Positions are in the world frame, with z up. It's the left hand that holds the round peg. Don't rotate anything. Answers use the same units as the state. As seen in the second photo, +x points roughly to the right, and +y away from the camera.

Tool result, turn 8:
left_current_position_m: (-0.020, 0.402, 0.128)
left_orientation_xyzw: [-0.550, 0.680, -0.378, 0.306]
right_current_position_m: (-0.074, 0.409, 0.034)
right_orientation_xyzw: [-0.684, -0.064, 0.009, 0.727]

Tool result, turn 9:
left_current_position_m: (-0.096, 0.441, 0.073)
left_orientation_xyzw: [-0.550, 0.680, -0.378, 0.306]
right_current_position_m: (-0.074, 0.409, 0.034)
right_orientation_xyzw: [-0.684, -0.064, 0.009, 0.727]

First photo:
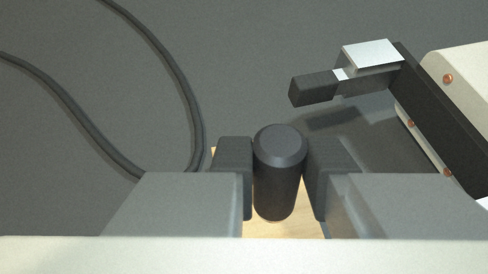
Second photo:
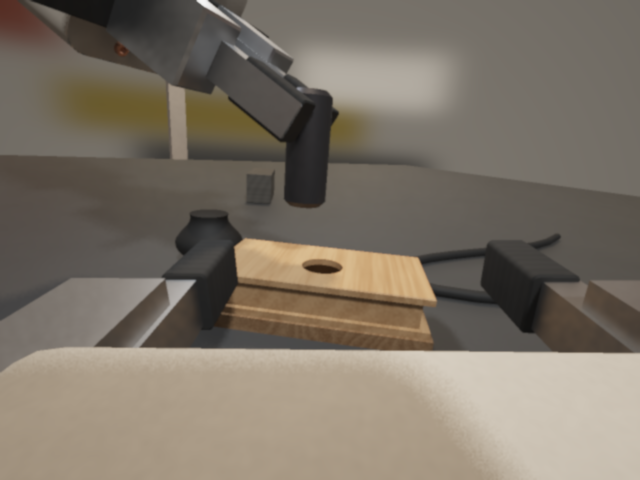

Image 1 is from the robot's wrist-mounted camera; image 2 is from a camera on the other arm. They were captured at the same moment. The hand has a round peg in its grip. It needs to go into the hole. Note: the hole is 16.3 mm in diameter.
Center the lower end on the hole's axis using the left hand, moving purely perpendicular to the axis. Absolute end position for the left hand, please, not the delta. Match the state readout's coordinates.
(-0.087, 0.438, 0.073)
